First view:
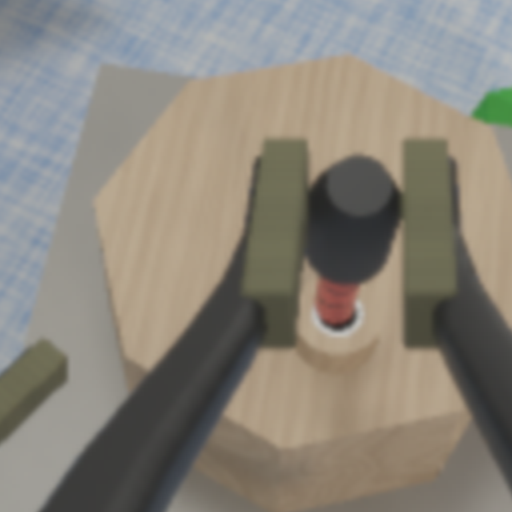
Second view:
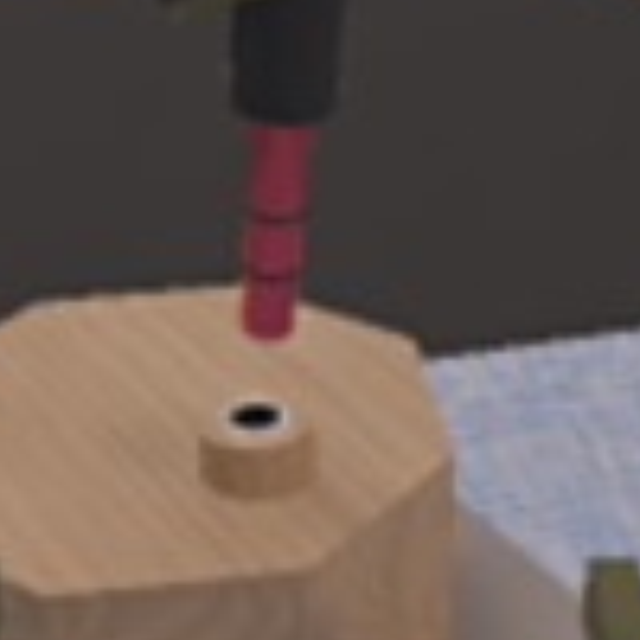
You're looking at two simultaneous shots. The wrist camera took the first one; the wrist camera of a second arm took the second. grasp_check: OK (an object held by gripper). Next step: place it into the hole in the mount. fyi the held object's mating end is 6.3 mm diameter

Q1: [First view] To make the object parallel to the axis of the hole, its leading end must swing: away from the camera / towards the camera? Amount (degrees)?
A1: 10.3° towards
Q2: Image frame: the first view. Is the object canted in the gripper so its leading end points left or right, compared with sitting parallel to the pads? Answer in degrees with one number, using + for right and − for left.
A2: -5.4
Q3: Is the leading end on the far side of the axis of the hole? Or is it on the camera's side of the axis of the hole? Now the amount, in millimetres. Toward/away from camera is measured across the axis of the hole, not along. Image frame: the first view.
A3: 6.0 mm to the camera's side
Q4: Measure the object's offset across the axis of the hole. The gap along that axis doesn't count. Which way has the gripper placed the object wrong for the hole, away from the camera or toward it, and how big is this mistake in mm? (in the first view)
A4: Toward the camera, 6.0 mm.
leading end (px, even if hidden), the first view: (333, 304)
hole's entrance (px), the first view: (337, 313)
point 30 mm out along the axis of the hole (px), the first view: (352, 223)
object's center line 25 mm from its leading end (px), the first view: (344, 254)
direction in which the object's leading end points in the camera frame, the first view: [-0.09, 0.34, 0.94]
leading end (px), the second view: (267, 331)
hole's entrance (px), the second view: (255, 416)
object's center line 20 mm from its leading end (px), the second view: (276, 181)
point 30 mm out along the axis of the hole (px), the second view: (241, 188)
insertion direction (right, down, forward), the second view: [0.03, 0.79, 0.61]
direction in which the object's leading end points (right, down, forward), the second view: [-0.08, 0.69, 0.72]
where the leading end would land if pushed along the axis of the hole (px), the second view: (272, 439)
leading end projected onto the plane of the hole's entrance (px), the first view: (327, 344)
